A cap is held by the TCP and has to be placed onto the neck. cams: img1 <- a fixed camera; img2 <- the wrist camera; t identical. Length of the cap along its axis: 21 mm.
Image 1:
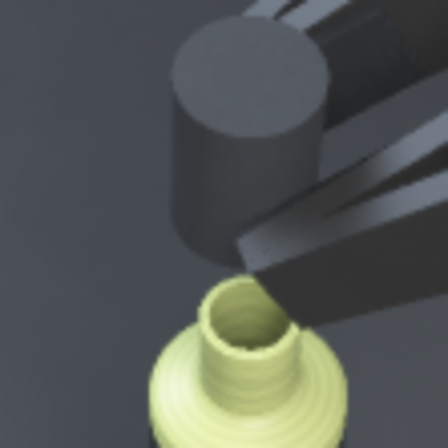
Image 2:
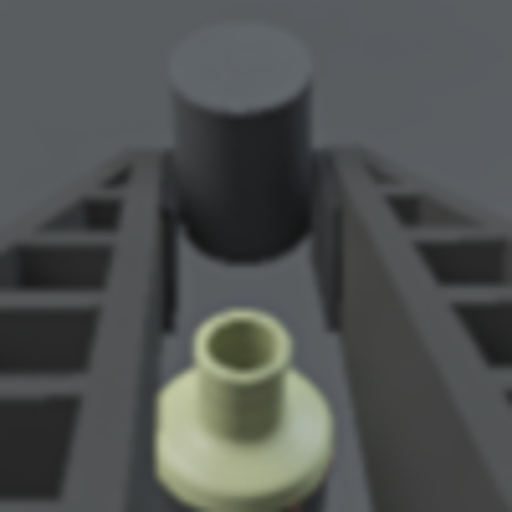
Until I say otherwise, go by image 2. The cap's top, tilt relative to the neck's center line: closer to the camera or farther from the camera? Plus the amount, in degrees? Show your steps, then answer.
If it were straight, the cap would be seen about 47° from end-on
It's seen about 47° from end-on
Its top leans 47 - 47 = 0°
Final answer: 0°
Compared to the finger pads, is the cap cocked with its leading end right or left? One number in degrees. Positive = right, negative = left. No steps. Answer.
2
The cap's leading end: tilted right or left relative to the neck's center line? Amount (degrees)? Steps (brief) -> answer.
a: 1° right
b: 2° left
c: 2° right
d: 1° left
Leading end at (246, 221)
20 mm back along its center line: (240, 71)
If it were straight, that would be at (249, 70)
The difference has a component of 8.7 px left
At about 10.31 px/mm, that's 8.7 / 10.31 = 0.8 mm
Its top leans asin(0.8 / 20) = 2° that way, so its leading end points right
Final answer: c
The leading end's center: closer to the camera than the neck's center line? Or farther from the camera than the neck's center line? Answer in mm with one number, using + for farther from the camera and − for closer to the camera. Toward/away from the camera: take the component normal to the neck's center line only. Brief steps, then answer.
Image 2: leading end at (246, 221), neck at (242, 344)
Image 1: leading end at (242, 210), neck at (250, 315)
Let g be the gap along the axis, d the offset away from image 2's camera, and s the offset to the right in image 2
s ≈ 0.2 mm
In image 2 it looks 13.0 mm out along the axis: 0.68 g + 0.73 d = 13.0
In image 1 it looks -1.1 mm across the axis (right is positive): -0.96 d - 0.28 s = -1.1
Solving: g = 18.0 mm, d = 1.1 mm
Final answer: 1.1
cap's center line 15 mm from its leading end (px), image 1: (247, 115)
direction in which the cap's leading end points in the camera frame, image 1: [0.01, 0.55, 0.84]
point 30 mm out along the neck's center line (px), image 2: (246, 140)
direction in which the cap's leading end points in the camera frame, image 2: [0.02, 0.71, 0.70]
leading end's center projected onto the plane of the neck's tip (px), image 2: (244, 337)
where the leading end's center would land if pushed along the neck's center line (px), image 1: (239, 316)
